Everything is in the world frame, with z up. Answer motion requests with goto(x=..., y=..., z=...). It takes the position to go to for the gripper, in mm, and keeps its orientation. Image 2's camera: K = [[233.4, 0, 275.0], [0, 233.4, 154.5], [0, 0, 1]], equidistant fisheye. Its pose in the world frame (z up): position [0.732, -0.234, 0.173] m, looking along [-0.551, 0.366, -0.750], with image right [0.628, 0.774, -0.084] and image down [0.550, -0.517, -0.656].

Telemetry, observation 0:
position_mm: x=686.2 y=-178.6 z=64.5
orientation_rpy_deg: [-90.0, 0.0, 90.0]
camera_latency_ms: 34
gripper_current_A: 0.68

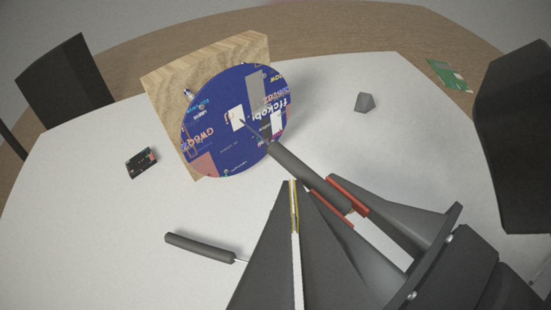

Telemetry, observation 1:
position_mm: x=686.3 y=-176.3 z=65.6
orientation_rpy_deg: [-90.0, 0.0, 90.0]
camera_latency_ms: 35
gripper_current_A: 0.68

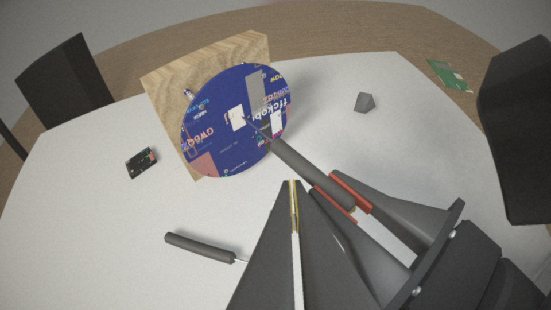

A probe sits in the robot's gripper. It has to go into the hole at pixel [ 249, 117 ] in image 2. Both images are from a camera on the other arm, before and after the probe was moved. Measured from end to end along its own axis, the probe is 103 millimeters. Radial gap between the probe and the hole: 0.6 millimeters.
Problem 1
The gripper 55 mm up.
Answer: goto(x=686.3, y=-176.3, z=120.6)
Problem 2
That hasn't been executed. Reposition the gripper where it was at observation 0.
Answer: goto(x=686.2, y=-178.6, z=64.5)
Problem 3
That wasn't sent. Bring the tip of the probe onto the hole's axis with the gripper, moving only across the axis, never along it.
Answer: goto(x=686.3, y=-170.2, z=60.7)
